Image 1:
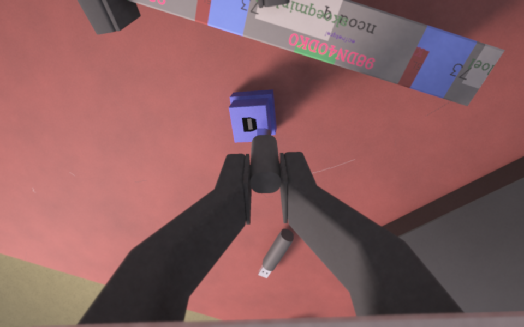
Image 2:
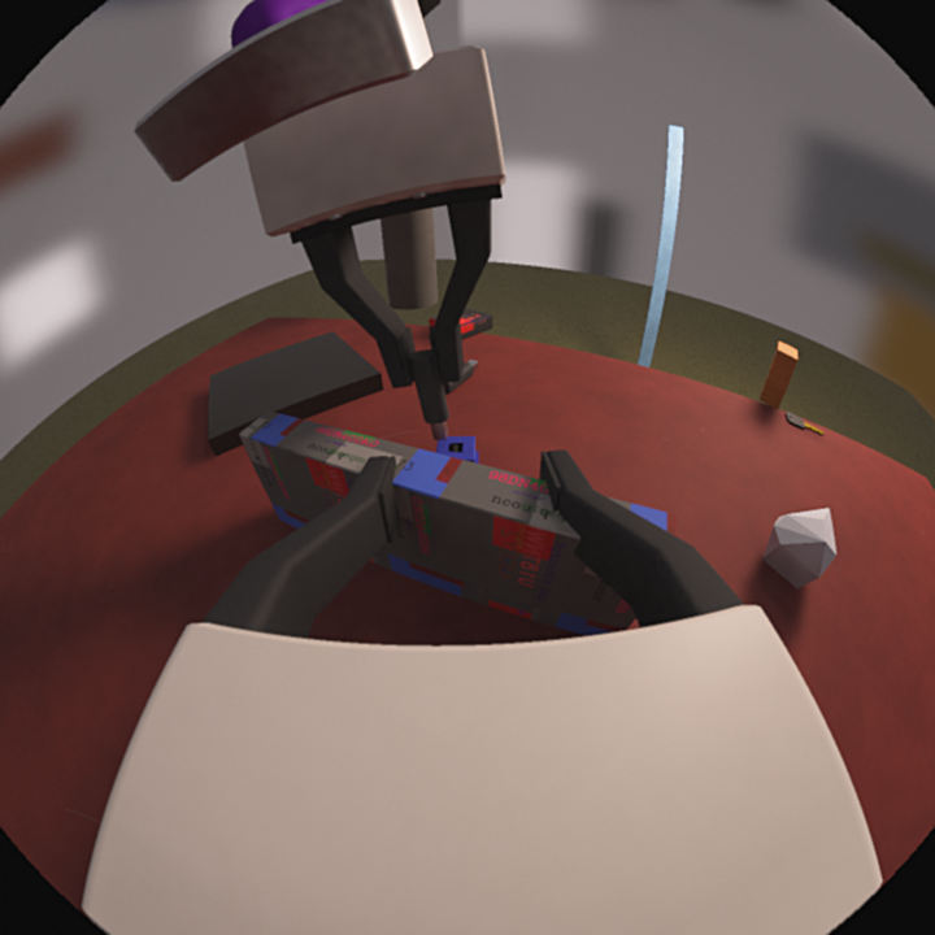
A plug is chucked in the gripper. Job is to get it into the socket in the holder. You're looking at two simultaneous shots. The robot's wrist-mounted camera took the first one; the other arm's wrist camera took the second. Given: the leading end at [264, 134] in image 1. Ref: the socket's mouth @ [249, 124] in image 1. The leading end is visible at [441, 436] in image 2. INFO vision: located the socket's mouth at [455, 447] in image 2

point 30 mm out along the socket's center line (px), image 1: [239, 148]
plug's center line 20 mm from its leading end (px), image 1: [264, 150]
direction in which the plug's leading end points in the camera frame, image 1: [-0.01, -0.49, 0.87]
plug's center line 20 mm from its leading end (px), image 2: [434, 405]
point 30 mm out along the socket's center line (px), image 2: [453, 399]
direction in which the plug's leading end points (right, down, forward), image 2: [0.14, 0.75, 0.64]
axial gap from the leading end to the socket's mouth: 3.8 mm
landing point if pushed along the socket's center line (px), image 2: [441, 441]
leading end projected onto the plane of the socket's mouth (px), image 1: [264, 132]
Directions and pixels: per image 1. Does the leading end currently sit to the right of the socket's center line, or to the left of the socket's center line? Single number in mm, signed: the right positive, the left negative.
9.4
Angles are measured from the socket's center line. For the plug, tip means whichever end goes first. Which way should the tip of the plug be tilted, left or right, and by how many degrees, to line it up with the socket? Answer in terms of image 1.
Right, 7 degrees
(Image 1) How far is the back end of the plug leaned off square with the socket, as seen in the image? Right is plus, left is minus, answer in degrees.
7°
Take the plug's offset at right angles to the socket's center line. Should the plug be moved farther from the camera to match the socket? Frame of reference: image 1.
No
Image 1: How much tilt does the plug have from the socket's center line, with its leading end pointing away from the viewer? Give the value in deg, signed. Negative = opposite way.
3
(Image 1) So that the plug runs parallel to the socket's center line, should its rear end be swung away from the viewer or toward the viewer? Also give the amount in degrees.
3 degrees away
